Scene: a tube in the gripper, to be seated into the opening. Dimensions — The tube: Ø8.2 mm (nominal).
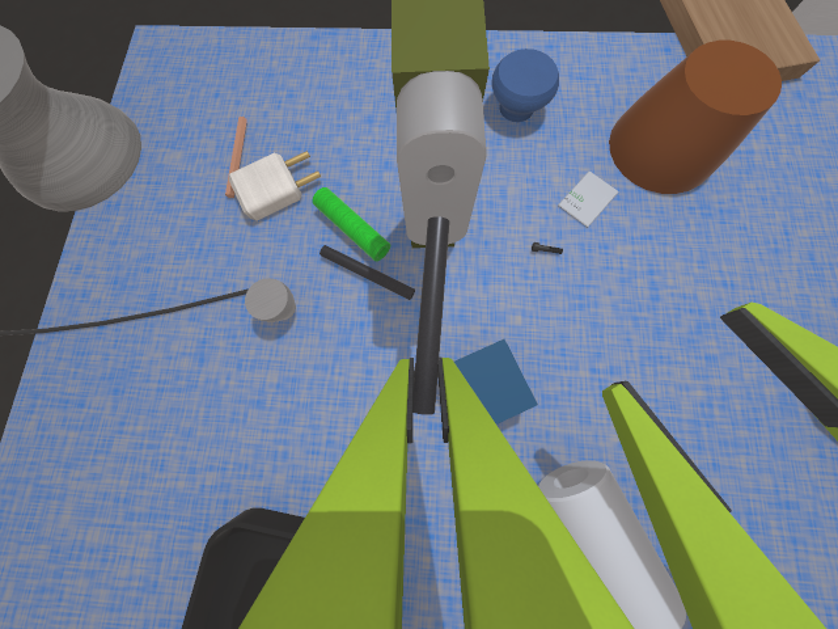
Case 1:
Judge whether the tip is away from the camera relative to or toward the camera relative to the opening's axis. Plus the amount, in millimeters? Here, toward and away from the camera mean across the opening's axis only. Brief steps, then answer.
Tip at (438, 221), opening at (441, 175)
Gap along the axis ≈ 12.0 mm
Pushed straight in, it lands at (437, 192)
Its miss has a component of 16.8 px away from the camera
Scale that way ≈ 1.7 px/mm
Offset = 16.8 / 1.7 = 9.9 mm
Answer: 9.9 mm away

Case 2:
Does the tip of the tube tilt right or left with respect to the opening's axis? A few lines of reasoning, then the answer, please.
Tip at (438, 221)
50 mm back along its center line: (427, 356)
If it were straight, that would be at (444, 356)
The difference has a component of 17.0 px left
At about 2.91 px/mm, that's 17.0 / 2.91 = 5.8 mm
Its back end leans asin(5.8 / 50) = 7° that way, so its tip points right
Answer: Right

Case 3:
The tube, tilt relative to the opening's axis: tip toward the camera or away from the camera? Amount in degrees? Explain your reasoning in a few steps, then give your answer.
If it were straight, the tube would be seen about 61° from end-on
It's seen about 66° from end-on
Its back end leans 66 - 61 = 5° away from the camera, so its tip points toward the camera
Answer: 5° toward

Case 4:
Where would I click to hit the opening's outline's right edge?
(454, 174)

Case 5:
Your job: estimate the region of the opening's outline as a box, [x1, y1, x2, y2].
[427, 166, 454, 184]

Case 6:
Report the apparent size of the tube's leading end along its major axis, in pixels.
22

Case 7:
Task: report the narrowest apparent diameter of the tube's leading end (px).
9

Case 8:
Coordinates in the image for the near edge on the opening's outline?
(440, 166)

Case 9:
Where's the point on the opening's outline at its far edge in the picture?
(441, 184)

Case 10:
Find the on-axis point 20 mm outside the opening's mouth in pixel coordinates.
(443, 228)

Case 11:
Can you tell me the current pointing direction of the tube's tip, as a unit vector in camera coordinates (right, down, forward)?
[0.09, -0.99, 0.12]

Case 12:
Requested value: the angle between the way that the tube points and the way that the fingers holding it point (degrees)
53
